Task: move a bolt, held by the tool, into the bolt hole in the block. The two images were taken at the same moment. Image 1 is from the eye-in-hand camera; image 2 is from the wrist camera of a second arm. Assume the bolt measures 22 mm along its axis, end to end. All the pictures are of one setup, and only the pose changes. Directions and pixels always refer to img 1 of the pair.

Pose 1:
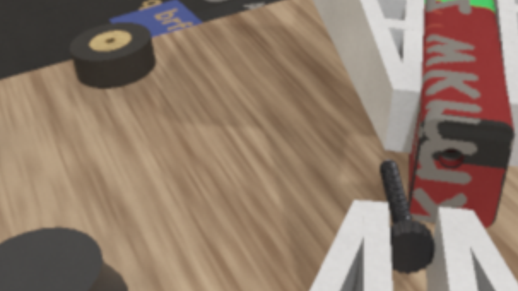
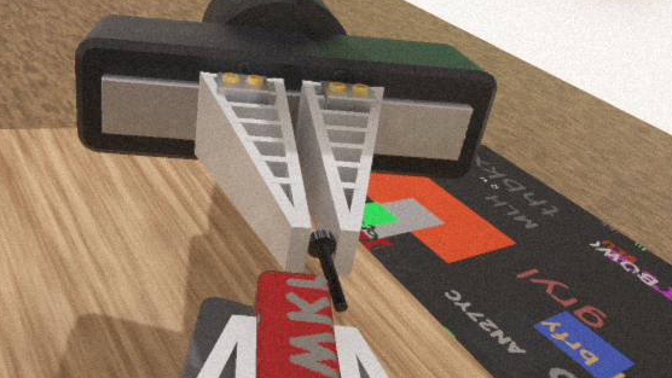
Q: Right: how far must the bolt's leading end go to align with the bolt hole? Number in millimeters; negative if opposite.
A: 9.9
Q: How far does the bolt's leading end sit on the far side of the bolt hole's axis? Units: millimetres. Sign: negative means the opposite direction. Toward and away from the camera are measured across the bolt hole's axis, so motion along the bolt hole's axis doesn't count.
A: 0.9
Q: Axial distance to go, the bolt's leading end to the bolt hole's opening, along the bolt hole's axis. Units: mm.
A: 1.4 mm

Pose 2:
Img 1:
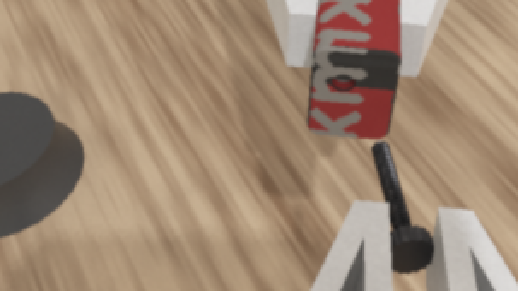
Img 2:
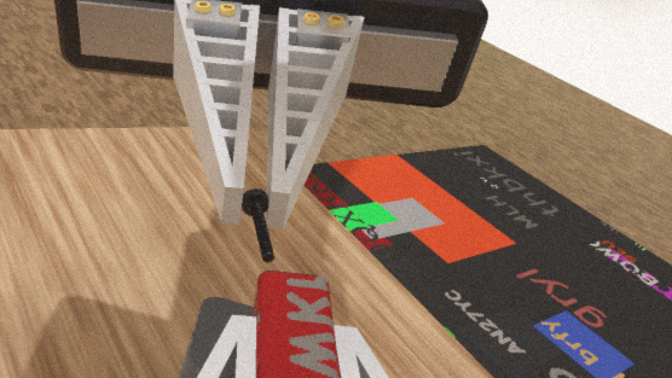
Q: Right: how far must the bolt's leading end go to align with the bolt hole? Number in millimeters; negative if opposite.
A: -6.2
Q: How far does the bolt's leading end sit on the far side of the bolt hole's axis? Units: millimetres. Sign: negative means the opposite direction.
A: 0.5
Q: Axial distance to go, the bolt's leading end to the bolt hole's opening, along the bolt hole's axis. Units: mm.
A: 13.4 mm

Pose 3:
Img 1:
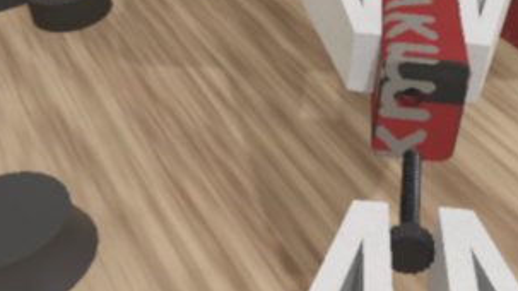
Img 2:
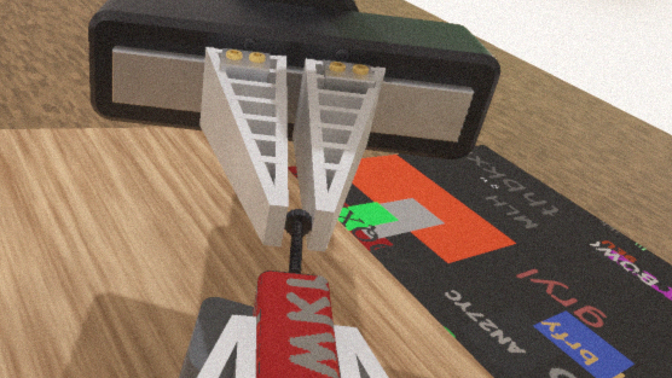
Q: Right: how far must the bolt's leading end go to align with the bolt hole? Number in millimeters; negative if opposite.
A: 0.6
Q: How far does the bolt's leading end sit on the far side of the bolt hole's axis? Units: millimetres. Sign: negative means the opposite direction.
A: 2.5
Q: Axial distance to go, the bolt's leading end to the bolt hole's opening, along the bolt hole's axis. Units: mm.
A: 12.0 mm
